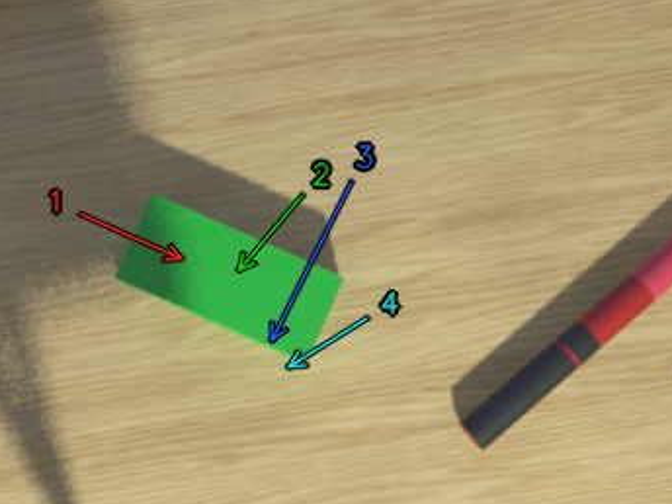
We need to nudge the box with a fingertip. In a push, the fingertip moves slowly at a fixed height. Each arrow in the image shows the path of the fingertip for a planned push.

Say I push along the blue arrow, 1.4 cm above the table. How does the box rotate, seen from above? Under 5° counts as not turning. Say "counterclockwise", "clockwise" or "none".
clockwise
